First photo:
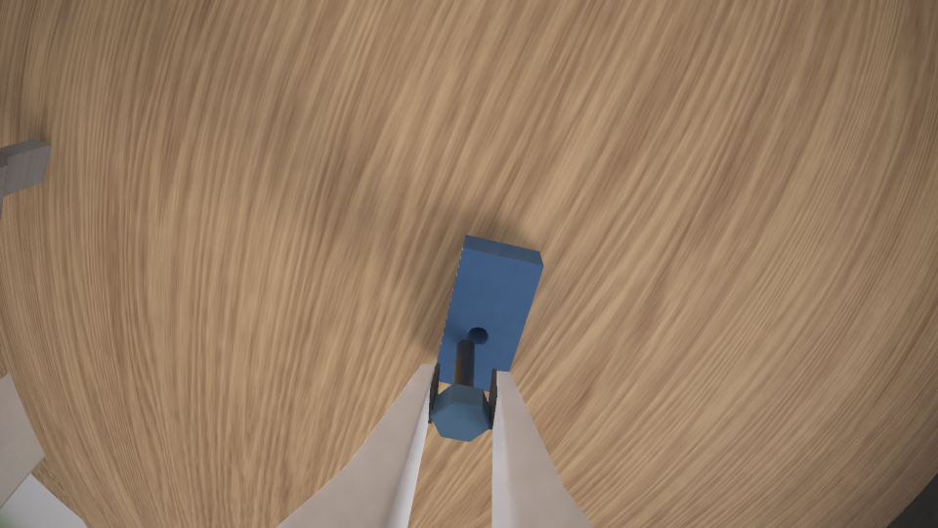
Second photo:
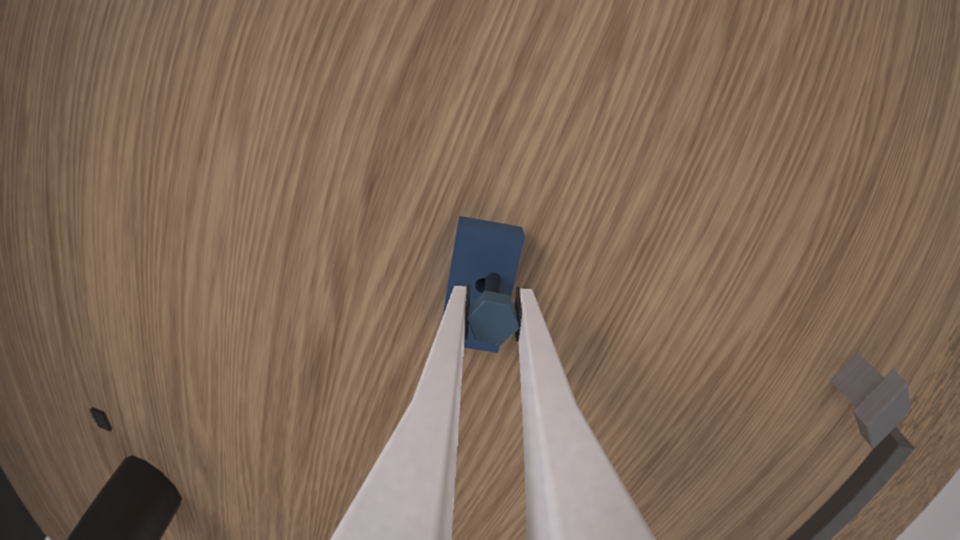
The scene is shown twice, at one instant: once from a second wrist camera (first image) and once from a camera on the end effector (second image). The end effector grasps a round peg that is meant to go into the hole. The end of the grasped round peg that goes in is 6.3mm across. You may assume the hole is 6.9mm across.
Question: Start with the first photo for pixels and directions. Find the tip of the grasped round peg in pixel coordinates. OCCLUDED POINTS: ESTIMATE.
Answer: (465, 346)
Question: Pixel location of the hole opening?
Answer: (477, 336)
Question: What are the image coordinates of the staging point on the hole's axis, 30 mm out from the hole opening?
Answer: (474, 393)
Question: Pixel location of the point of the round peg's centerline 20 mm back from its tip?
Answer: (463, 384)
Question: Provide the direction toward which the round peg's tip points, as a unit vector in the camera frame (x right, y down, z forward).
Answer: [0.03, -0.41, 0.91]
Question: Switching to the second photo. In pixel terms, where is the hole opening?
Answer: (484, 286)
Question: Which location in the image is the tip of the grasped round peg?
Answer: (493, 279)
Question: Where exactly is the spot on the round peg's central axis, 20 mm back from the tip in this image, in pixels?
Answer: (493, 301)
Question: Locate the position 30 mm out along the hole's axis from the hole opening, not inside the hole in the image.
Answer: (483, 323)
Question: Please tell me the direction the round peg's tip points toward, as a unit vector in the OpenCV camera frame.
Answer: [0.04, -0.35, 0.93]
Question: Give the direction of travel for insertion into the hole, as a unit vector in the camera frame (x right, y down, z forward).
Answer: [0.01, -0.38, 0.92]
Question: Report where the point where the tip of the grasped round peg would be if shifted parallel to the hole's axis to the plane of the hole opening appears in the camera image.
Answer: (493, 278)
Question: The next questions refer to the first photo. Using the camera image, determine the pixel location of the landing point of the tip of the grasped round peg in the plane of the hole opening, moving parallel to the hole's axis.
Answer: (466, 343)
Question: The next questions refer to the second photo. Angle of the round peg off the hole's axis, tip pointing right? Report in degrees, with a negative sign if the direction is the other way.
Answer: +1
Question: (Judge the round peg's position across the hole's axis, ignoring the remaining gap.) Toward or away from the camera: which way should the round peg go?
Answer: Away from the camera
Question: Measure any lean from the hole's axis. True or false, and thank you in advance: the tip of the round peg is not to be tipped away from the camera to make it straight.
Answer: True
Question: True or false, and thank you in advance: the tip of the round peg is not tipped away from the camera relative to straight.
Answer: False
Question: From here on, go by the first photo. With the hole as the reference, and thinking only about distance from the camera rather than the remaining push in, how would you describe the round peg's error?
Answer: Further from the camera than the target
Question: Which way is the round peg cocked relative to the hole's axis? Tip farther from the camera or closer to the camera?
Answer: Closer
